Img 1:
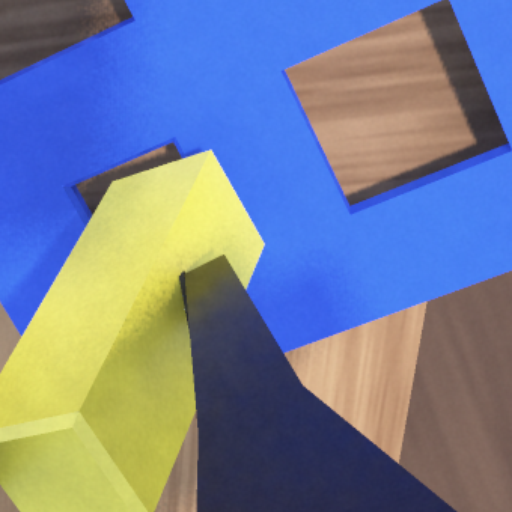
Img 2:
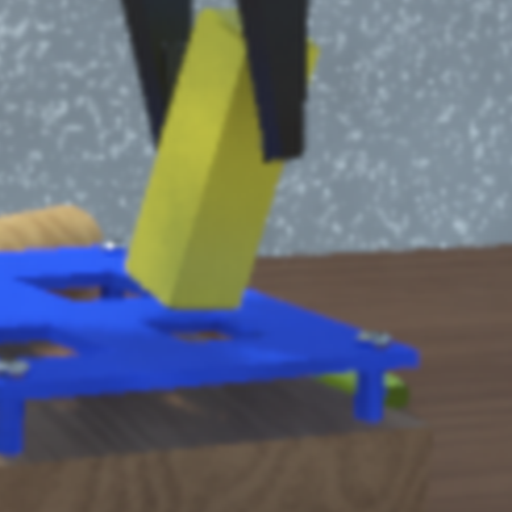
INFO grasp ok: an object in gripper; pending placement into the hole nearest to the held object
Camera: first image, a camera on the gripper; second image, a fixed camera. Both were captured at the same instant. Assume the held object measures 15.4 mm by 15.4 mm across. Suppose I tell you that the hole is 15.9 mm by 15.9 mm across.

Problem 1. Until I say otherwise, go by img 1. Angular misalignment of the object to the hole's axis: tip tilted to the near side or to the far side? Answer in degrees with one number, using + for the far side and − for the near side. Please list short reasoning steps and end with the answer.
Tip at [190, 208]
50 mm back along its center line: [58, 473]
If it were straight, that would be at [145, 416]
The difference has a component of 86.7 px to the far side
At about 7.85 px/mm, that's 86.7 / 7.85 = 11.0 mm
Its rear end leans asin(11.0 / 50) = 13° that way, so its tip points to the near side
Final answer: -13

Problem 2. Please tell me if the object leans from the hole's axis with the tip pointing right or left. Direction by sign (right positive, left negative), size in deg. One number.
8

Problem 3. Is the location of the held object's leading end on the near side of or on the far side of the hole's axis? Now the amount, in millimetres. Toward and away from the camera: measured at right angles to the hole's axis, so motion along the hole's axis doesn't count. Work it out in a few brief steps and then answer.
Img 1: tip at [190, 208], hole at [147, 215]
Img 2: tip at [179, 293], hole at [202, 328]
Let g be the gap along the axis, d the offset away from img 1's camera, and s the offset to the right in img 1
s ≈ 5.4 mm
In img 1 it looks -2.4 mm out along the axis: 0.44 g + 0.9 d - 0.03 s = -2.4
In img 2 it looks 5.9 mm out along the axis: 0.98 g - 0.02 d + 0.21 s = 5.9
Solving: g = 4.8 mm, d = -4.8 mm
Final answer: 4.8 mm to the near side
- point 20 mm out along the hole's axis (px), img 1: [128, 283]
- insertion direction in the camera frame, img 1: [0.15, -0.48, 0.86]
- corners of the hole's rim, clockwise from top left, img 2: [139, 321], [214, 316], [265, 335], [189, 341]
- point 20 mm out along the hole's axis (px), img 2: [210, 216]
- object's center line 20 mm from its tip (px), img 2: [210, 191]
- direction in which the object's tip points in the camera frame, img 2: [-0.21, 0.89, 0.41]
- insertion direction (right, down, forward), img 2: [-0.03, 0.97, 0.23]
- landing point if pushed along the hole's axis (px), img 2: [177, 319]
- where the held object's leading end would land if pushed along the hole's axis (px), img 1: [193, 193]

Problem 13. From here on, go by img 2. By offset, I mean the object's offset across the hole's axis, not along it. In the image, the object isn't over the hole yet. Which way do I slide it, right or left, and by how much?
Right, 4.4 mm

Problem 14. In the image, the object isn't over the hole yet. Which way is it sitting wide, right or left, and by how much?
Left, 4.4 mm
